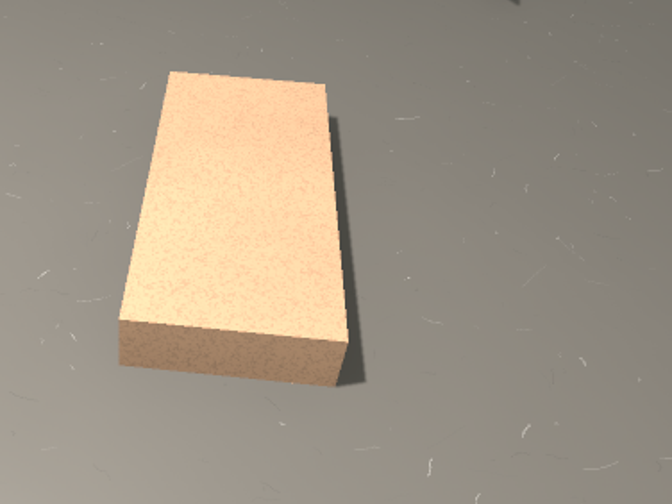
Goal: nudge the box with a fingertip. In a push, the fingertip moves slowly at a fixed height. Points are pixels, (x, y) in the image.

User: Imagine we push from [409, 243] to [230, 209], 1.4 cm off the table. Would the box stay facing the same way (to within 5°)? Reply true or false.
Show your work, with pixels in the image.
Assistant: In the image, it goes mostly left.
The center of mass is at [238, 202]. Projected to the push's height, it's at [239, 196].
The push's line passes below the center of mass.
Pushing left, below the center of mass, turns it clockwise.
Answer: false
